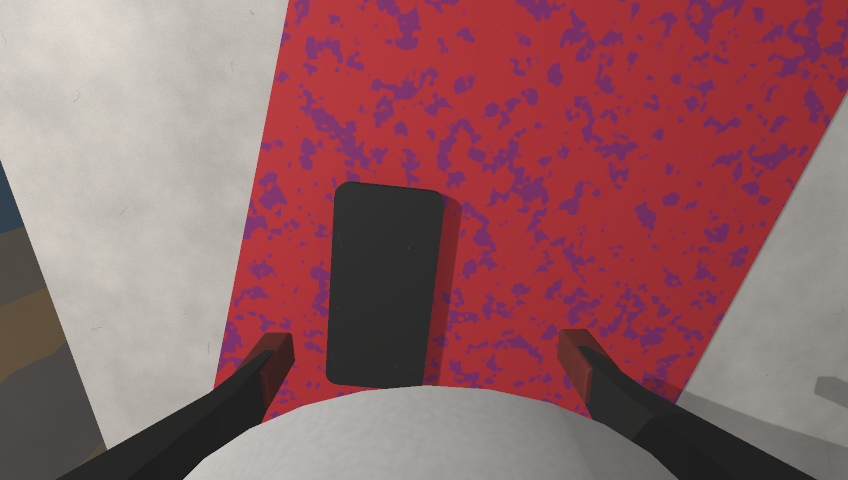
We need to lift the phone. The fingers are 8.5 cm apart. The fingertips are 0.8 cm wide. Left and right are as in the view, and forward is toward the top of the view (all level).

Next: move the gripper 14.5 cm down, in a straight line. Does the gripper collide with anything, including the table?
Yes

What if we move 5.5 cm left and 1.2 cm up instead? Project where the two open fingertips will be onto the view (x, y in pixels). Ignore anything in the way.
(94, 368) and (383, 365)

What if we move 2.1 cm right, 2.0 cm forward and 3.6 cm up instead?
(331, 352) and (712, 347)

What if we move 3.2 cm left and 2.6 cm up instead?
(139, 399) and (467, 395)

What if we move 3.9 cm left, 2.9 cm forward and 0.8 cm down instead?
(172, 254) and (435, 251)

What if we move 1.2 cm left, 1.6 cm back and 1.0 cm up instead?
(249, 411) and (525, 407)

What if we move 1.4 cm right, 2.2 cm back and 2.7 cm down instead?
(353, 360) and (564, 358)

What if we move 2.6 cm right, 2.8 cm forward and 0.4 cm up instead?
(369, 270) and (657, 266)
